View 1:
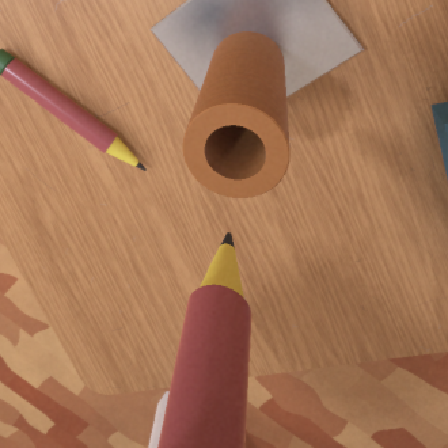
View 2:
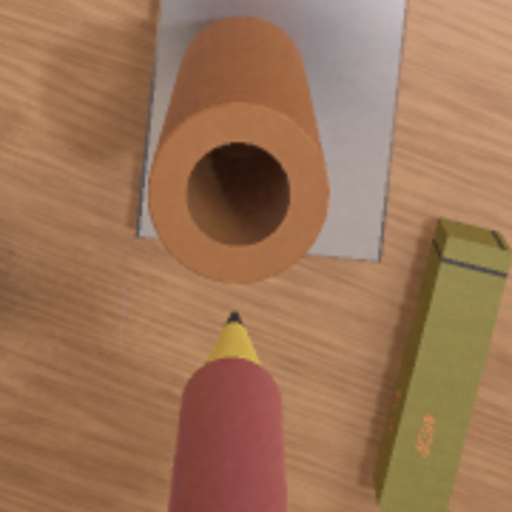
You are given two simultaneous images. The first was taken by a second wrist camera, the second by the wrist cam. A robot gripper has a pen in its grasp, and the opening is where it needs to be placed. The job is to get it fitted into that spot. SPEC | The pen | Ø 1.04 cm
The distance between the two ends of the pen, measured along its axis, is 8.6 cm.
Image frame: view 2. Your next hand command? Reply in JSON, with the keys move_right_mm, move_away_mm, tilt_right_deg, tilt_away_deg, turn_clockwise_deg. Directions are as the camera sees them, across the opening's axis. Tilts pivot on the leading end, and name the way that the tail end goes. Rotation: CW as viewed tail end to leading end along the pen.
{"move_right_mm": -0.1, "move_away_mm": -1.9, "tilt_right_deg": 0, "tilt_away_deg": 0, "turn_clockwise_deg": 0}
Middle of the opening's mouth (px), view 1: x=234, y=152
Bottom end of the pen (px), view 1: x=228, y=234
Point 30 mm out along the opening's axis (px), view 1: x=224, y=222
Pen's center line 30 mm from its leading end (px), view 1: x=211, y=366
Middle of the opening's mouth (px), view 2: x=238, y=194
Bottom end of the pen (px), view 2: x=234, y=315
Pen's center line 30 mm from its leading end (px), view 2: x=229, y=470
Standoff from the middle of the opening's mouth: 35 mm
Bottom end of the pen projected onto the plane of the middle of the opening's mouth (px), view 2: x=238, y=206
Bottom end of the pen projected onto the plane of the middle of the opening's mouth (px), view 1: x=240, y=148
